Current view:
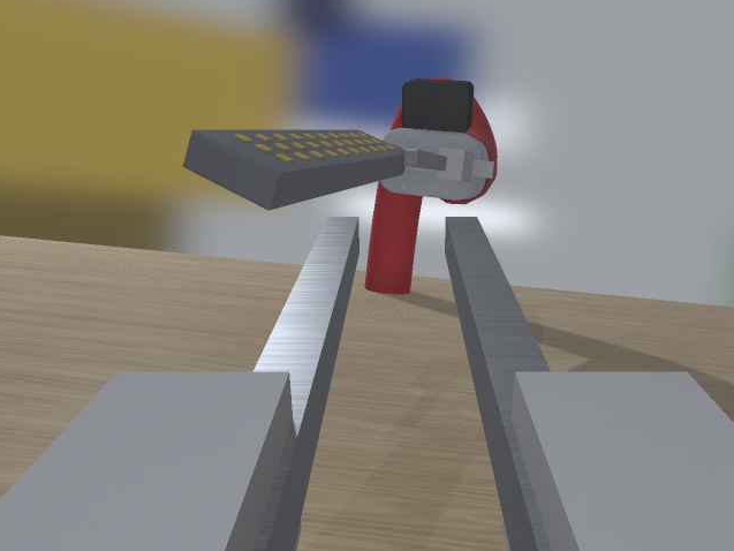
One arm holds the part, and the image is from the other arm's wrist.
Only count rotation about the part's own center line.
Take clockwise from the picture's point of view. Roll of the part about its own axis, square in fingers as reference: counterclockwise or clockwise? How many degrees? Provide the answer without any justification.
18 deg clockwise
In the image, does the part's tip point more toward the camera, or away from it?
Toward
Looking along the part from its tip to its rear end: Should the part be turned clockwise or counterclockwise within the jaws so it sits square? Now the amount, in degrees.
18 deg counterclockwise
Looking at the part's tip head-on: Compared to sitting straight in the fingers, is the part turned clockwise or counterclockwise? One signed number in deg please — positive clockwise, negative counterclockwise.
+18
